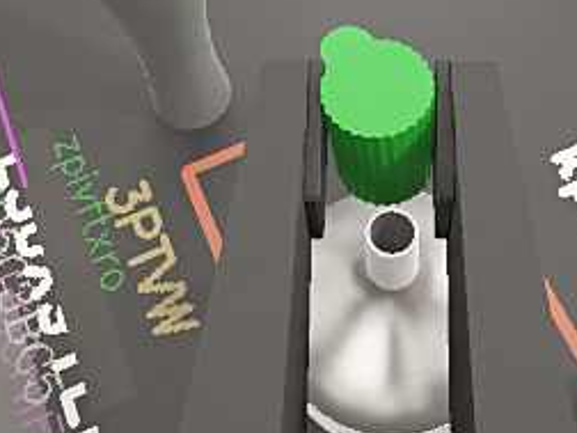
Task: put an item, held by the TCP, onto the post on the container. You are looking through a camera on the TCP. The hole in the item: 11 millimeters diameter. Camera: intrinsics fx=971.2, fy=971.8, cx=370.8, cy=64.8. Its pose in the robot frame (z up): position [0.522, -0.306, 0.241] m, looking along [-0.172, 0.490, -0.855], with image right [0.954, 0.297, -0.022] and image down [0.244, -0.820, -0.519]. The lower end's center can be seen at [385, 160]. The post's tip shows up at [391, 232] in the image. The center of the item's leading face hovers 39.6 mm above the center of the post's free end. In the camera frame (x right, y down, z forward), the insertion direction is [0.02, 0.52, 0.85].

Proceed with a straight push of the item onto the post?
No. Tilt the item's top 2.5° right, pivoting on its lower end. Shift the item 0.9 mm right and 4.0 mm farther from the camera. Then slide it straight on.

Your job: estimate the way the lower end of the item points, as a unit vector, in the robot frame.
[0.04, 0.00, -1.00]

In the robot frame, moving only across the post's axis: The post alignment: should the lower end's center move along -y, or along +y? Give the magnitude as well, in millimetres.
4.1 mm +y

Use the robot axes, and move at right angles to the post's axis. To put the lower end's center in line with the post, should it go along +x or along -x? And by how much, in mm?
0.4 mm -x

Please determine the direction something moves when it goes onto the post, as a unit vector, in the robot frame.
[0.00, 0.00, -1.00]

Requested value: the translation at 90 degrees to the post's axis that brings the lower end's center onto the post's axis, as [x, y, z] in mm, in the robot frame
[-0.4, 4.1, 0.0]

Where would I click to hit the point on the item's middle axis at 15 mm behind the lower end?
[379, 112]

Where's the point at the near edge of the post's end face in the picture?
[392, 258]

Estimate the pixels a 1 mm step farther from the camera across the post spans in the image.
5.0

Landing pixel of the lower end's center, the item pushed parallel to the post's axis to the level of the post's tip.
[387, 252]

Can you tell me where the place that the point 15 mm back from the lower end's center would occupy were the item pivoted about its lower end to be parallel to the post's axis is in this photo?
[384, 113]
